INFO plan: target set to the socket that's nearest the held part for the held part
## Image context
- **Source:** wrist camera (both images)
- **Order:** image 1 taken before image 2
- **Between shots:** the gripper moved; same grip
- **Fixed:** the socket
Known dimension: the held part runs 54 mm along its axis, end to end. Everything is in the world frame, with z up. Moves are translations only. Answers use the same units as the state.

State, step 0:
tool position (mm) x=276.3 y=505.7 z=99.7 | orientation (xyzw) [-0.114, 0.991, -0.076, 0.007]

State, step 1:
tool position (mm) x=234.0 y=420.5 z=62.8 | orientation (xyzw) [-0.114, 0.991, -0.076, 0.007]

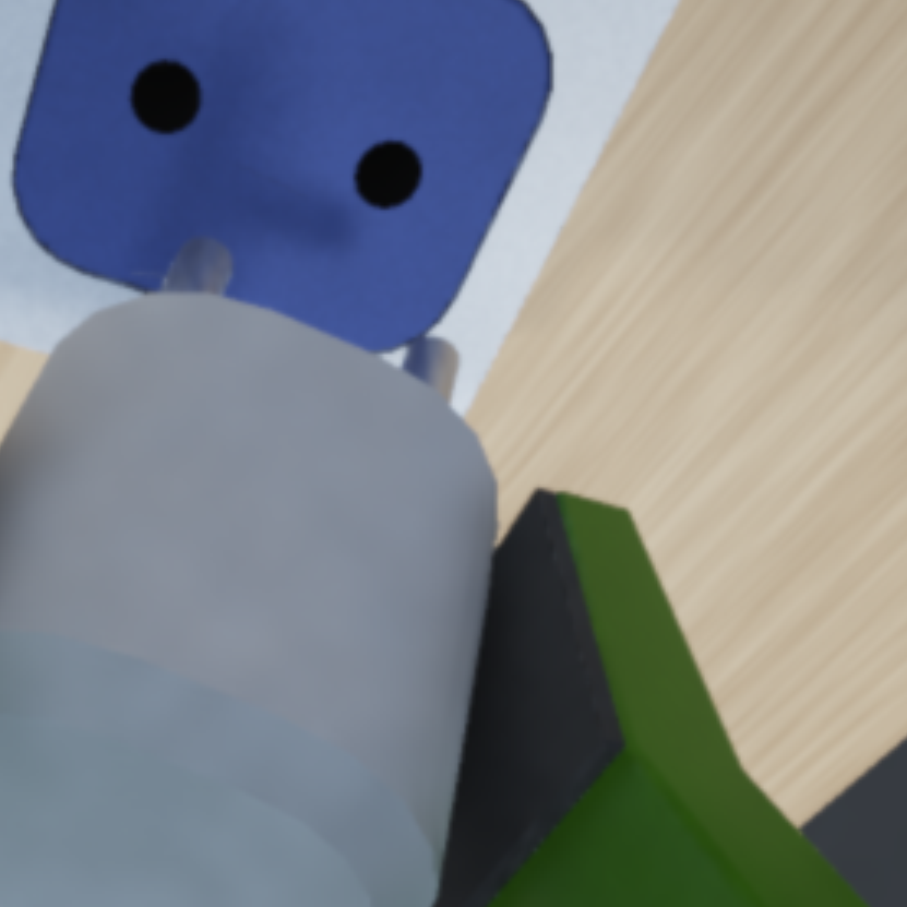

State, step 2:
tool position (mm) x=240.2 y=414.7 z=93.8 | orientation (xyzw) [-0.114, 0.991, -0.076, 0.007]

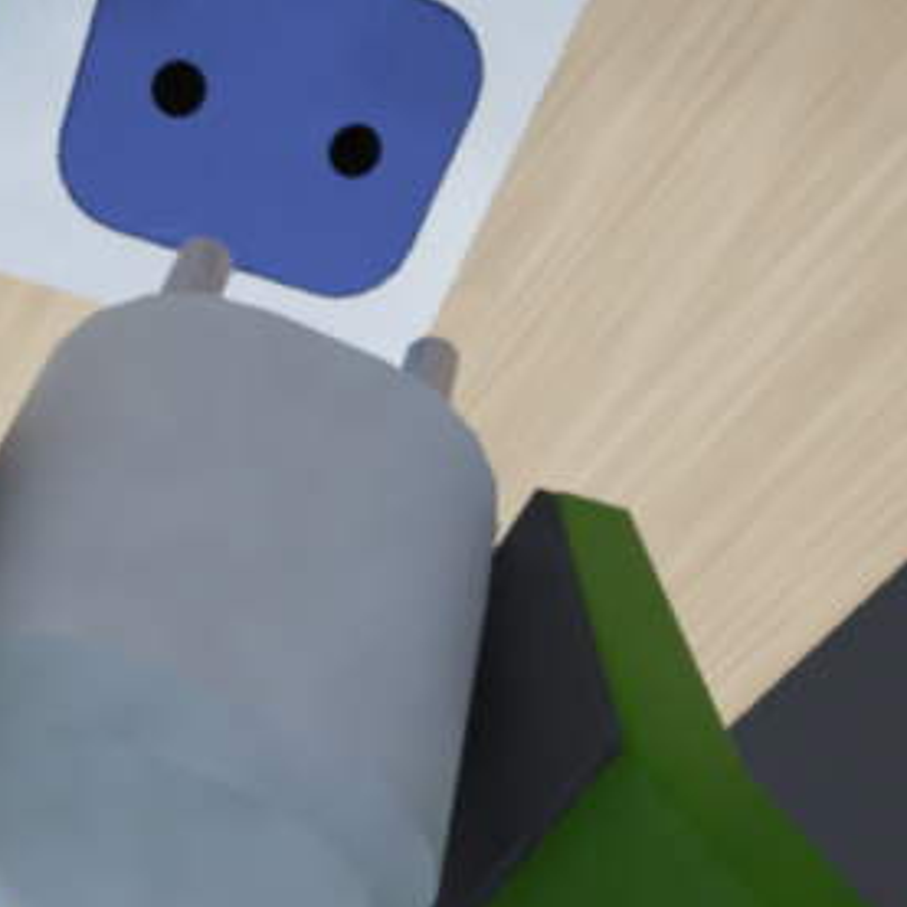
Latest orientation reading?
[-0.114, 0.991, -0.076, 0.007]

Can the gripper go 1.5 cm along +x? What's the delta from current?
x=15.0 y=0.0 z=0.0
